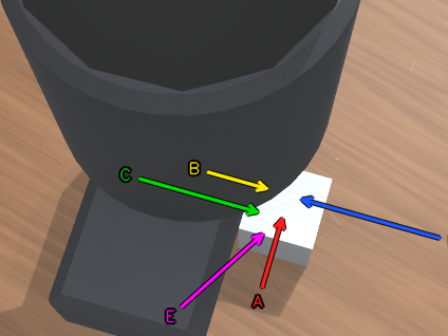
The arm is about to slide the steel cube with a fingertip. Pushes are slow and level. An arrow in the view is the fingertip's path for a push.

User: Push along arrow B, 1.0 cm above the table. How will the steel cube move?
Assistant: It slides, and turns clockwise by about 10° (seen from above).
